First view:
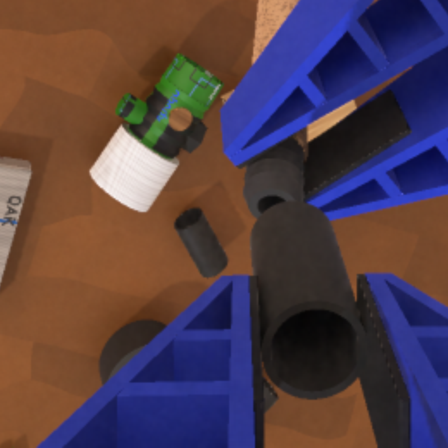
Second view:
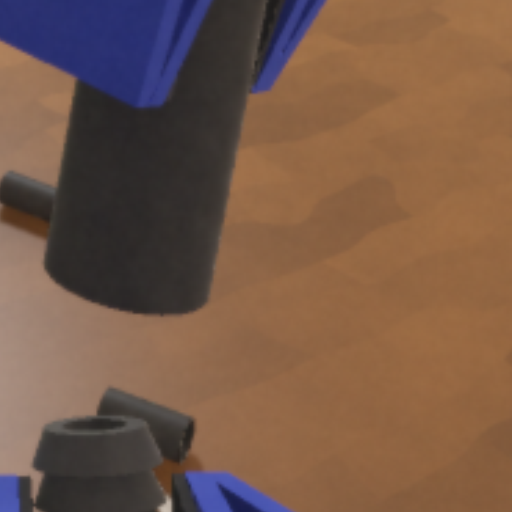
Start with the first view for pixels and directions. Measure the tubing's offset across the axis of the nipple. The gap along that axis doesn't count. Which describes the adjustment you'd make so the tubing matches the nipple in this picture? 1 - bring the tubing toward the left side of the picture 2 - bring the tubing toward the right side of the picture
1

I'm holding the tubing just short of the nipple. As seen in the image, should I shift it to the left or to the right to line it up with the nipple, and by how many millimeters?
To the left, 3.8 mm

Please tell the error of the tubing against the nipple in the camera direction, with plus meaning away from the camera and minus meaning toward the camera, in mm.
-6.6 mm

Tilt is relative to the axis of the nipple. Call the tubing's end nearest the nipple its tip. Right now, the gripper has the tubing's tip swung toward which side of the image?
Left

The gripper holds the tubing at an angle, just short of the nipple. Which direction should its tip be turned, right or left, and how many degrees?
Right, 7 degrees

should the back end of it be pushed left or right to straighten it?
left

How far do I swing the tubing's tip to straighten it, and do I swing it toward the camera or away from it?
21°, toward the camera

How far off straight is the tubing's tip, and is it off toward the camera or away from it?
21°, away from the camera

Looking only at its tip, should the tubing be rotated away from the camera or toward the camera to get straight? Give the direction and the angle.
Toward the camera, 21°
